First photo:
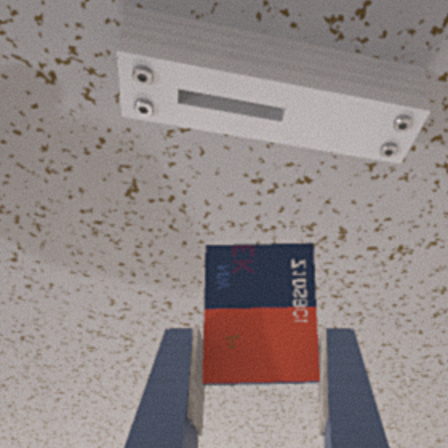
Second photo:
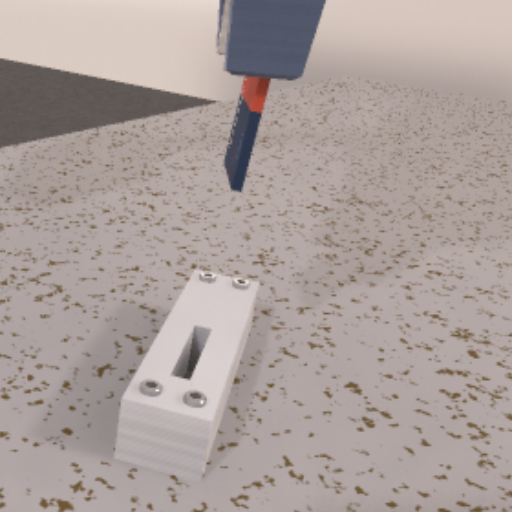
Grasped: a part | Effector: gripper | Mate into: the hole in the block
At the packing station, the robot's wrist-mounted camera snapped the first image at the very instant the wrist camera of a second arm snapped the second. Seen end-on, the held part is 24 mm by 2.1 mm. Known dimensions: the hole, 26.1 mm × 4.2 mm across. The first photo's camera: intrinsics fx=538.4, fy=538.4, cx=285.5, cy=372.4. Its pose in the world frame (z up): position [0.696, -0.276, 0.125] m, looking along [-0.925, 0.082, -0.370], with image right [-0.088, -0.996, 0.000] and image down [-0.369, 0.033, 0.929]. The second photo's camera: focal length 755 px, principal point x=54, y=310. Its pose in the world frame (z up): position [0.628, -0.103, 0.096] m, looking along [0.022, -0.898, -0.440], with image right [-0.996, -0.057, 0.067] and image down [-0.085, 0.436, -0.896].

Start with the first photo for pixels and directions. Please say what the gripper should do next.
Swing the part's rear end 4 deg toward the viewer, pivoting on its leading end. Twist it 12 deg clockwise, as seen from its rear end. Move the part 8 mm to the left and 2 mm toward the viewer. Then push it straight in.
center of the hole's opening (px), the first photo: x=231, y=105
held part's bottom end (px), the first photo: x=259, y=245
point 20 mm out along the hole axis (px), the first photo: x=228, y=170
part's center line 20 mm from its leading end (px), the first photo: x=260, y=329
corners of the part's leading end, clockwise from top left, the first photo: x=205, y=244, x=313, y=242, x=313, y=247, x=206, y=249
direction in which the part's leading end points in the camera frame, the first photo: [-0.02, -0.95, 0.30]
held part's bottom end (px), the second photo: x=231, y=176
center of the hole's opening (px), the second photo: x=192, y=350
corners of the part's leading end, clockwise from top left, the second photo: x=223, y=162, x=232, y=164, x=241, y=192, x=230, y=190
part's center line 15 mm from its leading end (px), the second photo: x=249, y=105
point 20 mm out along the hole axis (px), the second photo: x=206, y=269
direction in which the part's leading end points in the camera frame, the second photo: [-0.14, 0.89, 0.42]
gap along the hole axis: 39 mm
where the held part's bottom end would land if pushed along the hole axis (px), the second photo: x=203, y=337
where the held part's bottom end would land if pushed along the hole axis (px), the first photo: x=262, y=115
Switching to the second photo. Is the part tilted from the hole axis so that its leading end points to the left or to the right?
left
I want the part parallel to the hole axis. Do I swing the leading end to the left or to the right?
right
